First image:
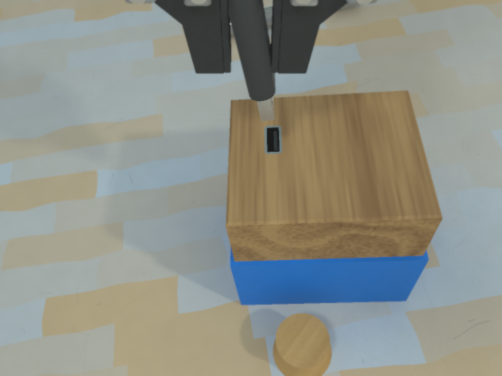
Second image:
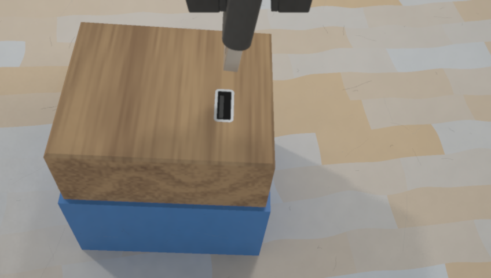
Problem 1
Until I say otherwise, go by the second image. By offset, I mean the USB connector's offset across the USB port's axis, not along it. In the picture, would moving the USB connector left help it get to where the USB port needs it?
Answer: Yes
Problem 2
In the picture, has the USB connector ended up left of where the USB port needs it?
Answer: No
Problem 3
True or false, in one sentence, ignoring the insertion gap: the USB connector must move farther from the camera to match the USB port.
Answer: False, it must not move farther from the camera.
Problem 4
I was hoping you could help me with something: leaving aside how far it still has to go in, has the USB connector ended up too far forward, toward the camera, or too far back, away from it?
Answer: back
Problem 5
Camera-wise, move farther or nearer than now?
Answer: Nearer
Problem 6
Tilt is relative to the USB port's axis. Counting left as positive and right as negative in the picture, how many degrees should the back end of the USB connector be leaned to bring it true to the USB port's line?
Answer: 6°
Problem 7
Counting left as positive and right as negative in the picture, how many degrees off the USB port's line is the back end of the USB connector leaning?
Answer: -6°
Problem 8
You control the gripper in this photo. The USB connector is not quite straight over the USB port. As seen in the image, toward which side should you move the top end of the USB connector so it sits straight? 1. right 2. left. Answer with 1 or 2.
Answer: 2
